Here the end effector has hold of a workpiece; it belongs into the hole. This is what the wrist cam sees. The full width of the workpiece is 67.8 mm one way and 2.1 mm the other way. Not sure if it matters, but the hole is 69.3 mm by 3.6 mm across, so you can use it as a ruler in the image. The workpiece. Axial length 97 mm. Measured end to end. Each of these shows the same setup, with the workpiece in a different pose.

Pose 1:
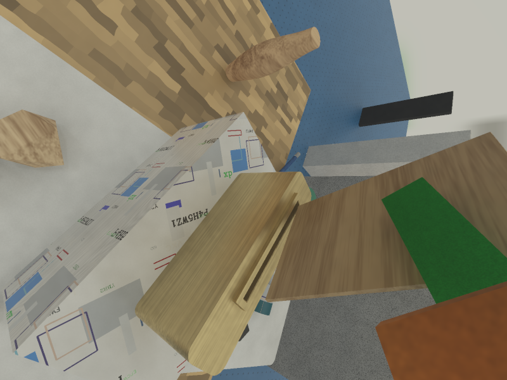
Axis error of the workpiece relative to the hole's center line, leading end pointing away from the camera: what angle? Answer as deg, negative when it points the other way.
7
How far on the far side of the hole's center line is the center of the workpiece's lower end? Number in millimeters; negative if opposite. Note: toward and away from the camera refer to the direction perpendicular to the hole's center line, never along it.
-2
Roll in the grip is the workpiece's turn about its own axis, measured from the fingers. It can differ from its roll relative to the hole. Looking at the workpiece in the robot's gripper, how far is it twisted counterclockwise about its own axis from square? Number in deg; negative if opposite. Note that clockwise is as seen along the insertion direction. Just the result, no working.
-14
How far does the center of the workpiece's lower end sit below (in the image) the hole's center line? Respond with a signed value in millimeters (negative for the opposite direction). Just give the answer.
-1
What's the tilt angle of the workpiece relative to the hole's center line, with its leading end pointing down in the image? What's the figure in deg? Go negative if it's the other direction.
21
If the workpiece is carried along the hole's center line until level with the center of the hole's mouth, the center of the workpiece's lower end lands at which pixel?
(273, 242)

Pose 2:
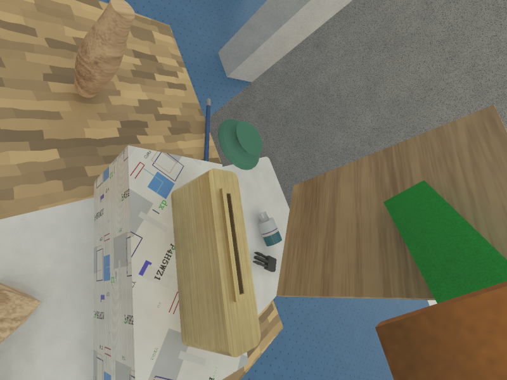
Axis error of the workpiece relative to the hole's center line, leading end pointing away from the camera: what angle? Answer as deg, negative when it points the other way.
5
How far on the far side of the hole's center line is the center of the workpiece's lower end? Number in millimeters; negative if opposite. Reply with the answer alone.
0
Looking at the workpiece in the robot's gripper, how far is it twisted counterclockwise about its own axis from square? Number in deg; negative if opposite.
5
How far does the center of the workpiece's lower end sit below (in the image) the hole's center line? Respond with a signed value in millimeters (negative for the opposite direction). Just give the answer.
3
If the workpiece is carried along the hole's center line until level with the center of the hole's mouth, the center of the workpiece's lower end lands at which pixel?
(236, 245)

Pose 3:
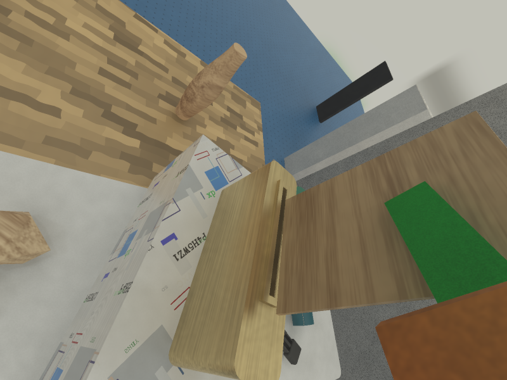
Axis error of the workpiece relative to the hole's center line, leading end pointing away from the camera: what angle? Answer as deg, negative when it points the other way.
-2
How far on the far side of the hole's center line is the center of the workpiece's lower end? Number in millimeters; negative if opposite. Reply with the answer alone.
-5
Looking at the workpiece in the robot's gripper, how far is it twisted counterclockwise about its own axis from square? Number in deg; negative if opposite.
1
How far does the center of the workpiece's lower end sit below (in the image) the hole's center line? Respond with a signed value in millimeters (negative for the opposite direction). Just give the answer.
8
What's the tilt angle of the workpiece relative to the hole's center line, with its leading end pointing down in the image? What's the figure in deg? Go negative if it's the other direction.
2
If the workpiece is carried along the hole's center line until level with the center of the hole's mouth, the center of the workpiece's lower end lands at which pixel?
(278, 249)
